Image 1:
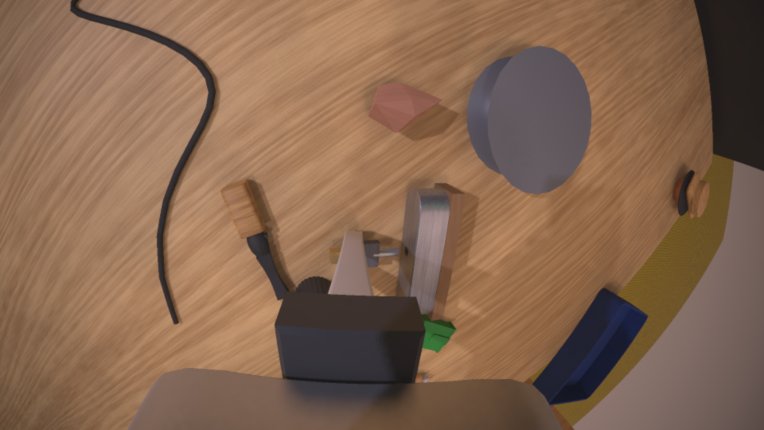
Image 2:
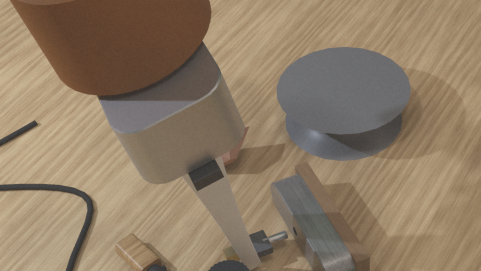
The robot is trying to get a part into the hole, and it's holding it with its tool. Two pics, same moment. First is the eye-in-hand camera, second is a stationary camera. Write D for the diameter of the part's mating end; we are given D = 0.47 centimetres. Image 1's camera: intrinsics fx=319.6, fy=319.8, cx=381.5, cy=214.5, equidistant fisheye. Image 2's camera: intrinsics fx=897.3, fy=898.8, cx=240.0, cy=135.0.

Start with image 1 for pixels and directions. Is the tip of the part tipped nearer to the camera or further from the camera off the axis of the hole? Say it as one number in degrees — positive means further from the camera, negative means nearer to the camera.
0.0

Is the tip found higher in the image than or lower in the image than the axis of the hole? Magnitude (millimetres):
0.1 mm lower
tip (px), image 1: (397, 252)
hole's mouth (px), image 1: (406, 251)
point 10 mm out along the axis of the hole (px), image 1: (388, 252)
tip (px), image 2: (286, 234)
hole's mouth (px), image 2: (295, 231)
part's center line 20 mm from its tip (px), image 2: (252, 246)
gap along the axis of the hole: 5.2 mm
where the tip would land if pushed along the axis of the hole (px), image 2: (295, 231)
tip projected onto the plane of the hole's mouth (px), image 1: (406, 251)
